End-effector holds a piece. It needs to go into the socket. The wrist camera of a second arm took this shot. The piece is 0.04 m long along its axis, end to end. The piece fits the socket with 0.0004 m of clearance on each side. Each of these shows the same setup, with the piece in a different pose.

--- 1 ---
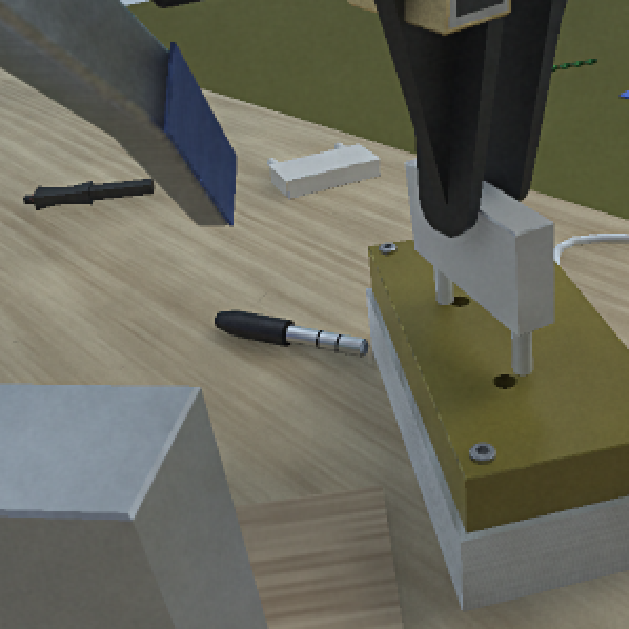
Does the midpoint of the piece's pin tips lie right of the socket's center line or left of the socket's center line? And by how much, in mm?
right, 0.2 mm

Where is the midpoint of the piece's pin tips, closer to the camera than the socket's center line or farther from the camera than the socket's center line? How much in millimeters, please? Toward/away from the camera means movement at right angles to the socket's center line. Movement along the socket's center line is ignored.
closer, 0.2 mm

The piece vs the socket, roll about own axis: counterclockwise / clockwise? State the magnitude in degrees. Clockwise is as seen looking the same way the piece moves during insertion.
counterclockwise, 13°

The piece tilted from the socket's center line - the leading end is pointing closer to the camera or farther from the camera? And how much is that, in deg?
0°

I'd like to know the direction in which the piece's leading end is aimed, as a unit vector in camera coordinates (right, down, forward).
[0.09, 0.81, 0.58]

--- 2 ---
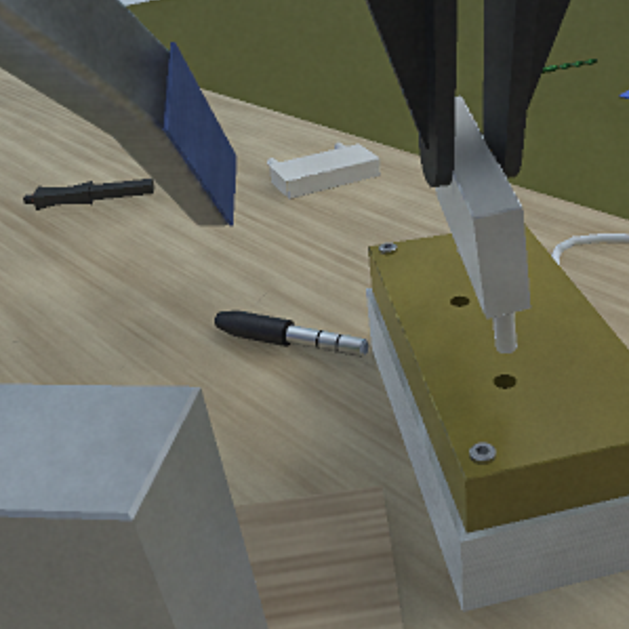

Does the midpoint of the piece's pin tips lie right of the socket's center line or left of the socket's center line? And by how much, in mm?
right, 1.3 mm

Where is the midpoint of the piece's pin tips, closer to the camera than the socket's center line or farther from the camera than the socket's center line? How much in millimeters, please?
closer, 3.4 mm

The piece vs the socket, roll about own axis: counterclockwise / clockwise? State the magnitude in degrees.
clockwise, 4°

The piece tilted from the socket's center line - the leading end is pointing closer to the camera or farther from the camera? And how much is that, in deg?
farther, 8°

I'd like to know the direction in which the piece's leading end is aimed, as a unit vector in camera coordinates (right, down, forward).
[0.15, 0.71, 0.69]

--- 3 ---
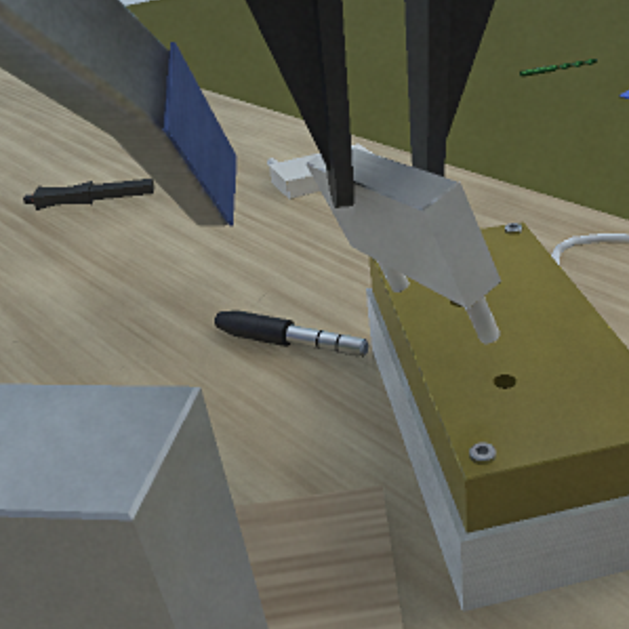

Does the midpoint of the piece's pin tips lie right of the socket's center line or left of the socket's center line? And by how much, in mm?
left, 9.3 mm

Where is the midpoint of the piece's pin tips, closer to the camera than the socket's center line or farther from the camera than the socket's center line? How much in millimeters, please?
closer, 6.1 mm

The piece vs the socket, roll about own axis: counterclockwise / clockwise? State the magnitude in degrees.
counterclockwise, 21°

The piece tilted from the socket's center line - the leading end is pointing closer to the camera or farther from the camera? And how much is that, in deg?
farther, 6°

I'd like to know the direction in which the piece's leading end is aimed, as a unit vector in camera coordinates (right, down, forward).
[0.37, 0.70, 0.61]

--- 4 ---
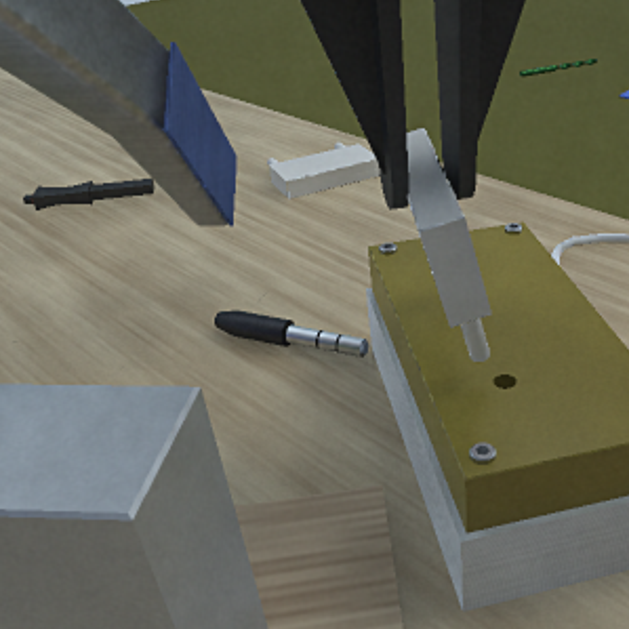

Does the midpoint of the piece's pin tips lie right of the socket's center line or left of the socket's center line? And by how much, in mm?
left, 4.0 mm

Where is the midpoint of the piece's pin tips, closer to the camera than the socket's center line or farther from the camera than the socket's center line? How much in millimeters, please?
farther, 1.4 mm

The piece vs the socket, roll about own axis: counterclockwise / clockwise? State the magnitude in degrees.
clockwise, 5°

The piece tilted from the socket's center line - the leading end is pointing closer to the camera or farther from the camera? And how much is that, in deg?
farther, 4°

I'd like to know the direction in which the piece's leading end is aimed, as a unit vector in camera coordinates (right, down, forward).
[0.26, 0.75, 0.61]

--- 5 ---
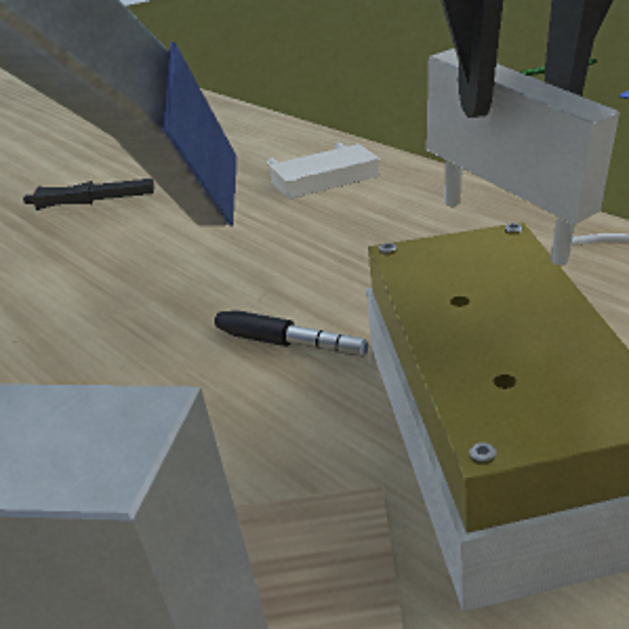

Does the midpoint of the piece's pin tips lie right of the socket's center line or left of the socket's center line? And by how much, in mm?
right, 5.7 mm

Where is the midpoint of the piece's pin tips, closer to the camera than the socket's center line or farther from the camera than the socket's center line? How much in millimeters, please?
farther, 21.3 mm

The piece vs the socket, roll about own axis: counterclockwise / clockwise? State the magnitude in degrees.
counterclockwise, 29°

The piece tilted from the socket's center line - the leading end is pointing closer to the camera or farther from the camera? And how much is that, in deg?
farther, 5°

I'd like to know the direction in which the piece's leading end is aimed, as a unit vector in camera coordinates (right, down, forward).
[-0.03, 0.75, 0.66]
